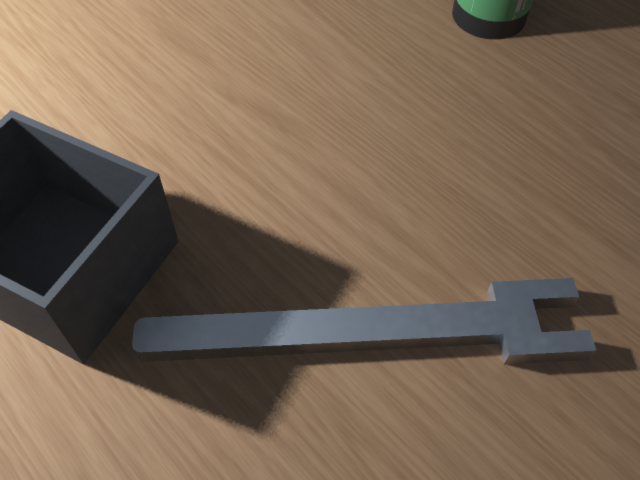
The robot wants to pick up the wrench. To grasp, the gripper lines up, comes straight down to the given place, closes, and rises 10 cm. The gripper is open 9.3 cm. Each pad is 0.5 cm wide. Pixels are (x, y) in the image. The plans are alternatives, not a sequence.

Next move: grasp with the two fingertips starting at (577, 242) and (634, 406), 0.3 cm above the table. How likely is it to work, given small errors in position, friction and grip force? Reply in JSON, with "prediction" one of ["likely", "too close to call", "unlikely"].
{"prediction": "unlikely"}

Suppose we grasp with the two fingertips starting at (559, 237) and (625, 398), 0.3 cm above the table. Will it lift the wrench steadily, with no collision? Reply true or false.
false

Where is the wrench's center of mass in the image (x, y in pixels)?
(382, 327)
